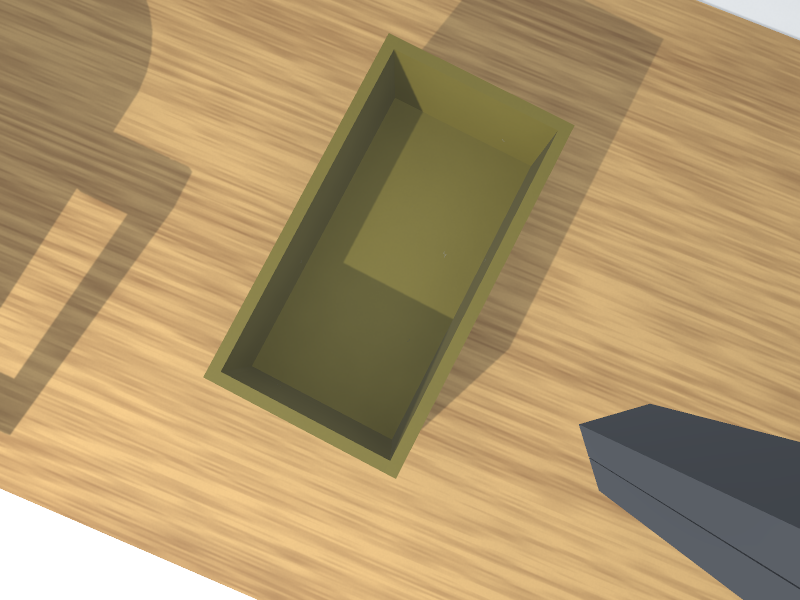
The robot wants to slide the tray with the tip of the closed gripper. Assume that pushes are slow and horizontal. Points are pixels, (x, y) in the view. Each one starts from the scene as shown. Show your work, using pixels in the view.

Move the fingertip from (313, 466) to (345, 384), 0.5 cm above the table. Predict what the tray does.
Center of mass: (393, 260)
The line of the push goes through the center of mass.
That leaves almost no lever to turn it.
Answer: It slides along with almost no turn.

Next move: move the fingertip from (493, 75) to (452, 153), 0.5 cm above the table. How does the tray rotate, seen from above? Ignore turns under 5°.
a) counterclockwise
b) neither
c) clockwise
Center of mass: (393, 260)
The line of the push goes through the center of mass.
That leaves almost no lever to turn it.
Answer: b

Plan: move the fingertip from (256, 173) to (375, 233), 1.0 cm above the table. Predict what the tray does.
Center of mass: (393, 260)
Looking along the push, its line passes 0.6 cm left of the center of mass.
Pushing on the left turns it clockwise.
Answer: It slides, and turns clockwise by about 10° (seen from above).

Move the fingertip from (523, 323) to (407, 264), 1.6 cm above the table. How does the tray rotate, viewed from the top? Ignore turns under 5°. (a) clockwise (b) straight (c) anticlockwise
Center of mass: (393, 260)
Looking along the push, its line passes 0.1 cm right of the center of mass.
That leaves almost no lever to turn it.
Answer: b

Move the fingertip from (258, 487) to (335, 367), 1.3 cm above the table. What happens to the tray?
Center of mass: (393, 260)
Looking along the push, its line passes 0.4 cm right of the center of mass.
That leaves almost no lever to turn it.
Answer: It slides along with almost no turn.

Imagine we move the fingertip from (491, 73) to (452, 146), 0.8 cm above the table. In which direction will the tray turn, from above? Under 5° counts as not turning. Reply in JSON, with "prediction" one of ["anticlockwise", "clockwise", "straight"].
Center of mass: (393, 260)
The line of the push goes through the center of mass.
That leaves almost no lever to turn it.
Answer: {"prediction": "straight"}

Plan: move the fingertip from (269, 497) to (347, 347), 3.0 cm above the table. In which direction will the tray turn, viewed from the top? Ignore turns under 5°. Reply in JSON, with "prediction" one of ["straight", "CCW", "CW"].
Center of mass: (393, 260)
Looking along the push, its line passes 0.1 cm right of the center of mass.
That leaves almost no lever to turn it.
Answer: {"prediction": "straight"}

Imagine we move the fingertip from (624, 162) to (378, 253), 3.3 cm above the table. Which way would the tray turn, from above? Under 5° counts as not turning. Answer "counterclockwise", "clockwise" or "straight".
Center of mass: (393, 260)
Looking along the push, its line passes 0.1 cm right of the center of mass.
The fingertip meets that side 48° from head-on, so it slides along it, and the force ends up right of the center of mass.
That turns it counterclockwise.
Answer: counterclockwise
